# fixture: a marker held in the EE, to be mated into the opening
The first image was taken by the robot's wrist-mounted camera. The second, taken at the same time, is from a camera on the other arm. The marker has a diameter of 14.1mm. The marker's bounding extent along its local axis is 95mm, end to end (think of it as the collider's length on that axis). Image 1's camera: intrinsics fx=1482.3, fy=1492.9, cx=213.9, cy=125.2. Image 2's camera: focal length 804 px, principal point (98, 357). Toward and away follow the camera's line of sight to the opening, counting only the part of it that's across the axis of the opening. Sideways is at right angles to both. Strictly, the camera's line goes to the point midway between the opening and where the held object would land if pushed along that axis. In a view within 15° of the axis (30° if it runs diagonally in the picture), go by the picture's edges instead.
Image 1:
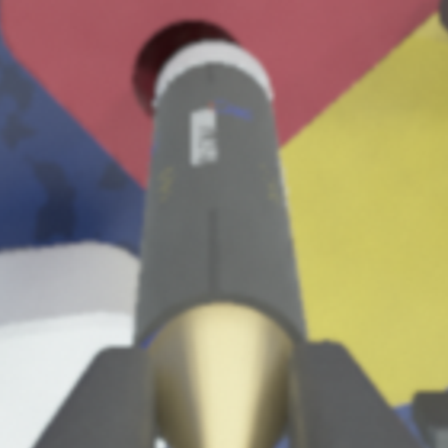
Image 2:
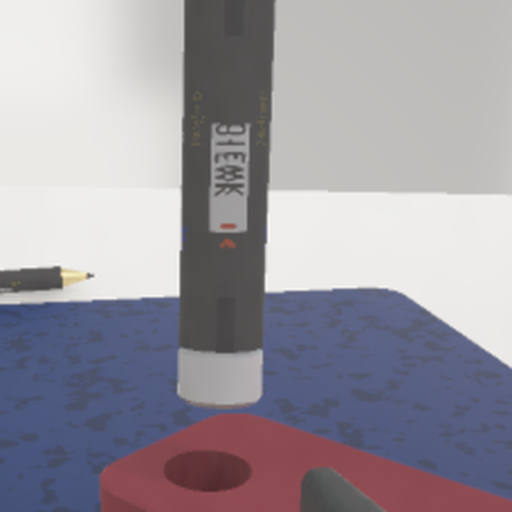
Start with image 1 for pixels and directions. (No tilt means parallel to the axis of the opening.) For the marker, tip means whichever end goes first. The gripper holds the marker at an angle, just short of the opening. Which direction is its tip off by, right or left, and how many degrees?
Right, 7 degrees
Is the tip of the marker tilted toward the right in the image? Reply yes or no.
yes
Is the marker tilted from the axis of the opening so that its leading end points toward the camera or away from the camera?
away
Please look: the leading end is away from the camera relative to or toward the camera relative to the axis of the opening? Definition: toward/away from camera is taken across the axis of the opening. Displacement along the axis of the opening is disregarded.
toward
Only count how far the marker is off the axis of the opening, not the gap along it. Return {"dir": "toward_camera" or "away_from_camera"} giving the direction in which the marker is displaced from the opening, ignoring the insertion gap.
{"dir": "toward_camera"}
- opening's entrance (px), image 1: (190, 76)
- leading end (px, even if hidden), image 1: (213, 96)
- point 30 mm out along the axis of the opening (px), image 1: (229, 157)
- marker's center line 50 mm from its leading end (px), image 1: (217, 251)
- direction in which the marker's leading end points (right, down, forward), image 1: [-0.01, -0.30, 0.95]
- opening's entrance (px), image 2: (207, 469)
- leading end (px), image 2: (218, 400)
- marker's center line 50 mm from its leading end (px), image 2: (227, 96)
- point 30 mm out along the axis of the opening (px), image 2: (208, 308)
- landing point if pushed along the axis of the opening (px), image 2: (218, 471)
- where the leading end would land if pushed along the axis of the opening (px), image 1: (196, 62)
